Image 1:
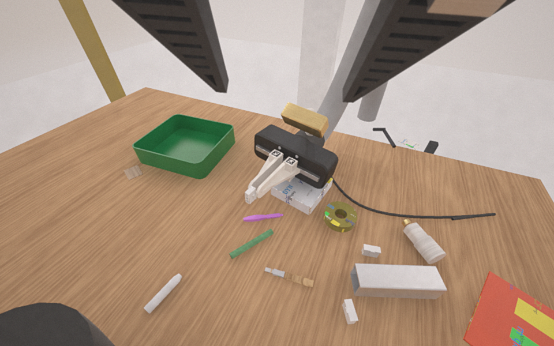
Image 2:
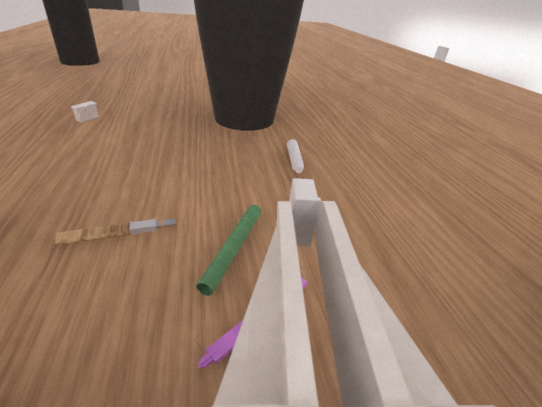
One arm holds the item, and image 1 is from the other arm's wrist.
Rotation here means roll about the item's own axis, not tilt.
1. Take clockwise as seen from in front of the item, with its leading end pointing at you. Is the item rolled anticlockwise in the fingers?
Yes
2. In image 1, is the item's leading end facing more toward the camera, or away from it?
Toward
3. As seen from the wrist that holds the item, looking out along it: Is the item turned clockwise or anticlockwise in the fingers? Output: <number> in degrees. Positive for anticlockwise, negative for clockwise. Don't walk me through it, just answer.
-4
